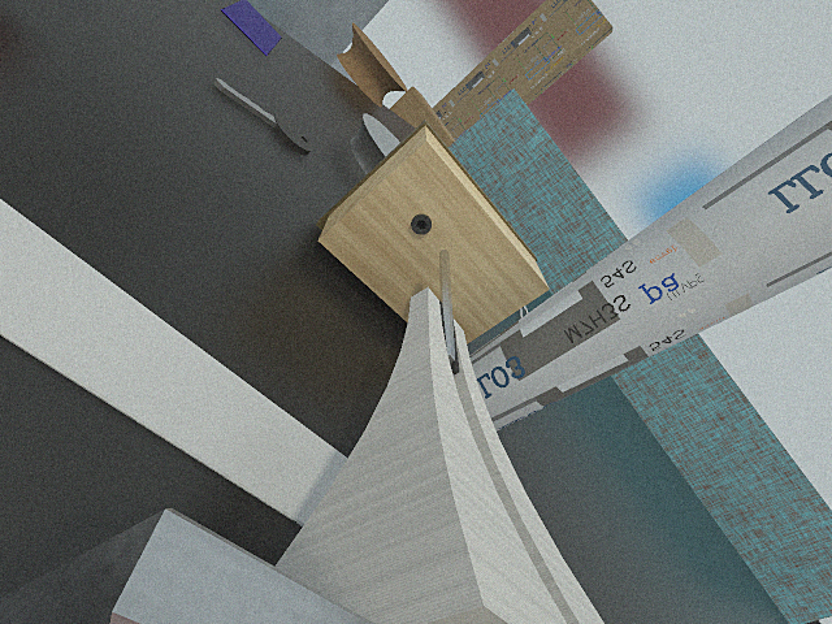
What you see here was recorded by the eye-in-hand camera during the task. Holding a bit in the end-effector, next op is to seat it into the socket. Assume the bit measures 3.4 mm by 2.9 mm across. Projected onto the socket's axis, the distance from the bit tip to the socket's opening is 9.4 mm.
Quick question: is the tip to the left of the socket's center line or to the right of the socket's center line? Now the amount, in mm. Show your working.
Tip at [444, 253], socket at [421, 225]
Gap along the axis ≈ 9.4 mm
Pushed straight in, it lands at [442, 241]
Its miss has a component of 20.1 px to the right
Scale that way ≈ 2.83 px/mm
Offset = 20.1 / 2.83 = 7.1 mm
Answer: 7.1 mm right

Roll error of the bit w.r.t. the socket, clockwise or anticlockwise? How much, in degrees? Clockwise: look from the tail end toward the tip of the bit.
Can't tell exactly from this view: somewhere between 34° clockwise and 0°. I'd look again from closer, or from another side.

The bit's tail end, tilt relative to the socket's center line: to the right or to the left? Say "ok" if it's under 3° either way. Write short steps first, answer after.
Tip at [444, 253]
50 mm back along its center line: [447, 348]
If it were straight, that would be at [455, 343]
The difference has a component of 7.9 px to the left
At about 4.11 px/mm, that's 7.9 / 4.11 = 1.9 mm
Its tail end leans asin(1.9 / 50) = 2° that way, so its tip points to the right
Answer: ok

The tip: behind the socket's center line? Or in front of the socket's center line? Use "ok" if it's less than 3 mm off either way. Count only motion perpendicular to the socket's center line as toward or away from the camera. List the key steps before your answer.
Tip at [444, 253], socket at [421, 225]
Gap along the axis ≈ 9.4 mm
Pushed straight in, it lands at [442, 241]
Its miss has a component of 18.1 px away from the viewer
Scale that way ≈ 2.64 px/mm
Offset = 18.1 / 2.64 = 6.9 mm
Answer: behind

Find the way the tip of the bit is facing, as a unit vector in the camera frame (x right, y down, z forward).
[0.04, -0.58, 0.82]
